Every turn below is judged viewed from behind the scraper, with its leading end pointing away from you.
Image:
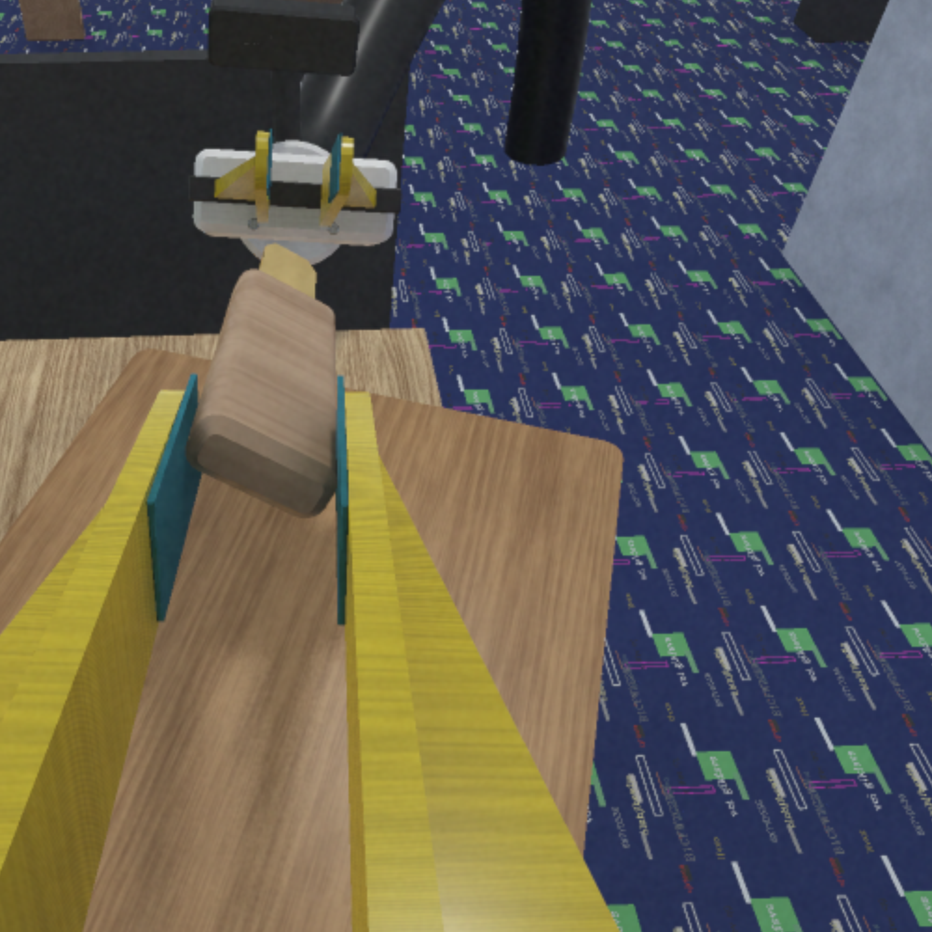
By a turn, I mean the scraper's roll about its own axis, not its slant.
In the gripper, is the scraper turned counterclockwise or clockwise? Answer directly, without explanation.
clockwise

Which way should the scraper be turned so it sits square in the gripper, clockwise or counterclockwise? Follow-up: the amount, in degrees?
counterclockwise, 28 deg
